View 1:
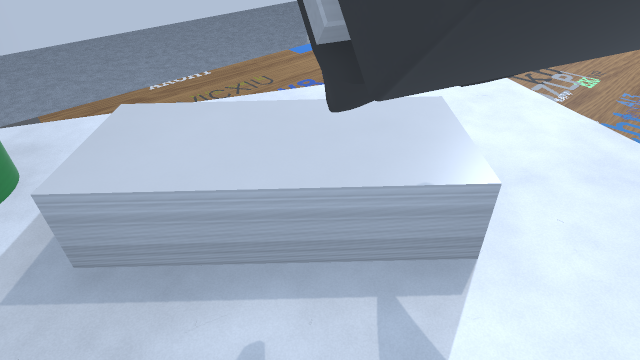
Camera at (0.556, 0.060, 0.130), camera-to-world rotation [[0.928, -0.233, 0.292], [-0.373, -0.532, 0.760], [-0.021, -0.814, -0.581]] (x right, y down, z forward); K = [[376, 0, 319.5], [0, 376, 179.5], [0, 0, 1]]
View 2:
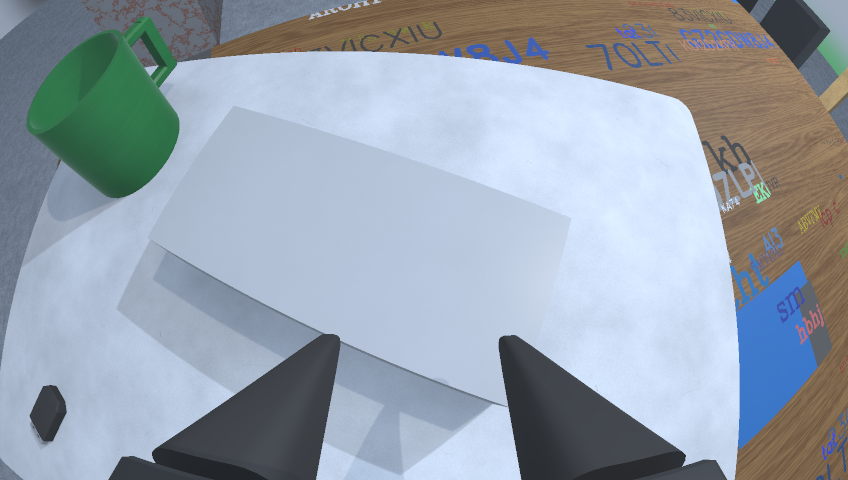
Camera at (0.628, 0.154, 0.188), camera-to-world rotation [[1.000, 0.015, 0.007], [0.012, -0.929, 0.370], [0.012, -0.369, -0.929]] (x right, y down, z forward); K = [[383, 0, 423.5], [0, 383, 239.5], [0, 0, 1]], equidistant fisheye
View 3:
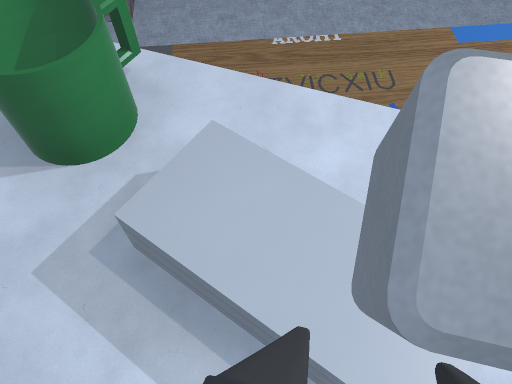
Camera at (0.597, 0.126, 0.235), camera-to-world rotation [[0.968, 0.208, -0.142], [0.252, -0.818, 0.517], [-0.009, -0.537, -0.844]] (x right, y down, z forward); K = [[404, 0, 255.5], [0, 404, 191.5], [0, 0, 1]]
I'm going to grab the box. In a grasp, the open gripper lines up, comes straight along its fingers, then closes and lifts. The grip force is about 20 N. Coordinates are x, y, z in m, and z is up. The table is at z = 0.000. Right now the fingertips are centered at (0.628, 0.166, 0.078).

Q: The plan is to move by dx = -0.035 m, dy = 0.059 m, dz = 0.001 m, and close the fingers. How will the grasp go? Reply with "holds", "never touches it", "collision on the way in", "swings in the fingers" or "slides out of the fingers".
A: never touches it
